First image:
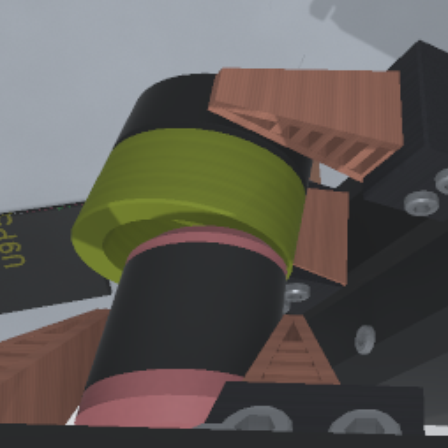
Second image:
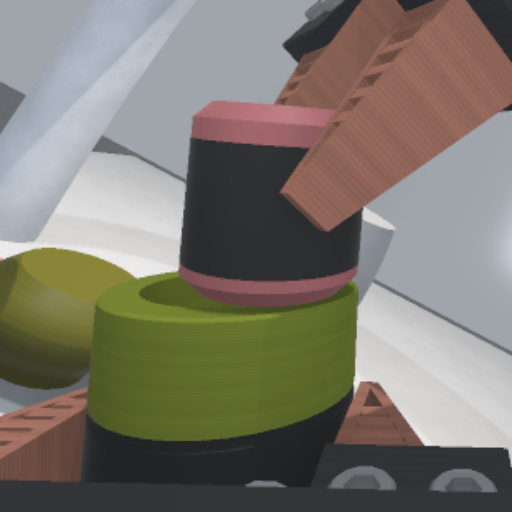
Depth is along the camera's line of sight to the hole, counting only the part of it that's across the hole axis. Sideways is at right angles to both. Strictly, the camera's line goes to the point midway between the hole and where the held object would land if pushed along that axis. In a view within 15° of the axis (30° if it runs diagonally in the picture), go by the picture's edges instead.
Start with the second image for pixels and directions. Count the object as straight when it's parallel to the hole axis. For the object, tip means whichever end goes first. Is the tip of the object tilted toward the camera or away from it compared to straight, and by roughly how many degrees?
Away from the camera, 5°
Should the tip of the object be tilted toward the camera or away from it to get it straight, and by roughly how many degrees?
Toward the camera, 5°
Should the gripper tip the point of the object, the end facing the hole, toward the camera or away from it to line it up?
Toward the camera
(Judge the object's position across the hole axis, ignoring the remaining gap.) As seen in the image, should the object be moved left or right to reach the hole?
Left
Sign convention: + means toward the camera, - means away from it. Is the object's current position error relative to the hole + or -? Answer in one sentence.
The error is +.
